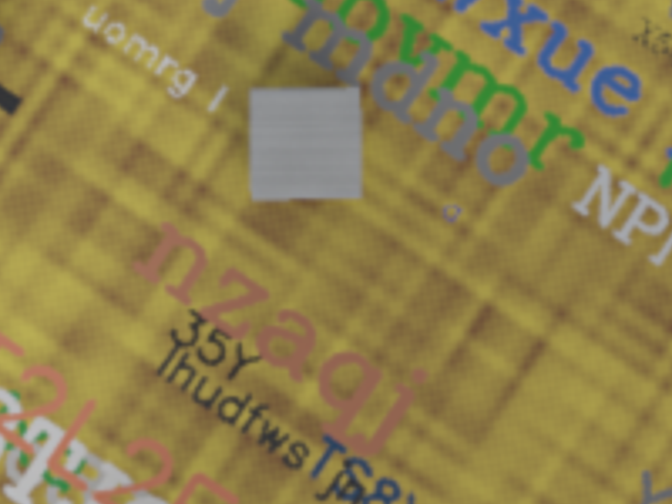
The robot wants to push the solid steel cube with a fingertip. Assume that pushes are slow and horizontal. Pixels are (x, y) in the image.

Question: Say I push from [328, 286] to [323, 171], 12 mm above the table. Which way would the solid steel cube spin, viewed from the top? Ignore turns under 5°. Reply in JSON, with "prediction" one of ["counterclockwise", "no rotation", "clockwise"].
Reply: {"prediction": "counterclockwise"}
